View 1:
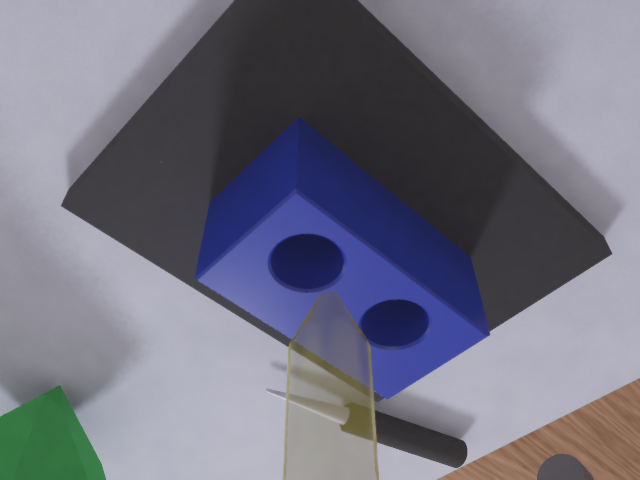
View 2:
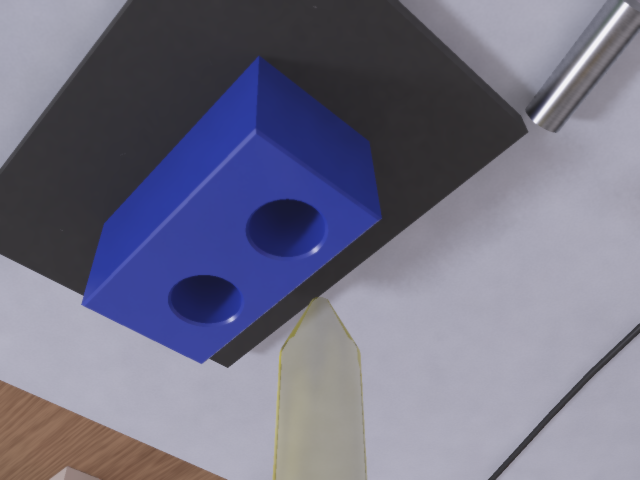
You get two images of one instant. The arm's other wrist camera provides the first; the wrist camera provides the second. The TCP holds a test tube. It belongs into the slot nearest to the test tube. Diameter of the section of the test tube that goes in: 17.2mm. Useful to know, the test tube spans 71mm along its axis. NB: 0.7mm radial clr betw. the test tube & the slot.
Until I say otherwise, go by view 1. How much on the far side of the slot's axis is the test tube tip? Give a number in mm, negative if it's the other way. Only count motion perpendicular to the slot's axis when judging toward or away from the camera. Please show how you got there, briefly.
View 1: tip at (328, 297), slot at (307, 264)
View 2: tip at (320, 303), slot at (287, 231)
Let g be the gap along the axis, d the offset away from view 1's camera, and s the offset to the right in view 1
s ≈ 5.1 mm
In view 1 it looks 7.4 mm out along the axis: 0.66 g + 0.75 d - 0.02 s = 7.4
In view 2 it looks 7.3 mm across the axis (right is positive): -1.0 d + 0.03 s = 7.3
Solving: g = 19.5 mm, d = -7.1 mm
Answer: -7.1
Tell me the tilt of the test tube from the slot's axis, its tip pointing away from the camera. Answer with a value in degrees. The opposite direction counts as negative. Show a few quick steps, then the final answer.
If it were straight, the test tube would be seen about 44° from end-on
It's seen about 46° from end-on
Its tail end leans 46 - 44 = 2° further from the camera, so its tip points nearer to the camera
Answer: -2
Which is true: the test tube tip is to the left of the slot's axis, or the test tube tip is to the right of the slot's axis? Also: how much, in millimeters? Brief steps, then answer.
Tip at (328, 297), slot at (307, 264)
Gap along the axis ≈ 19.4 mm
Pushed straight in, it lands at (327, 242)
Its miss has a component of 20.5 px to the right
Scale that way ≈ 4.02 px/mm
Offset = 20.5 / 4.02 = 5.1 mm
Answer: 5.1 mm right
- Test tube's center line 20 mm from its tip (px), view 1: (329, 368)
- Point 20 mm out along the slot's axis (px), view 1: (306, 321)
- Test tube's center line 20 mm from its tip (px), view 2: (320, 374)
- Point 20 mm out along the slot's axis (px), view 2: (287, 290)
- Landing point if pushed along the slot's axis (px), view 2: (316, 245)
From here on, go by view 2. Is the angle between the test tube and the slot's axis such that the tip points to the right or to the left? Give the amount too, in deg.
2° right
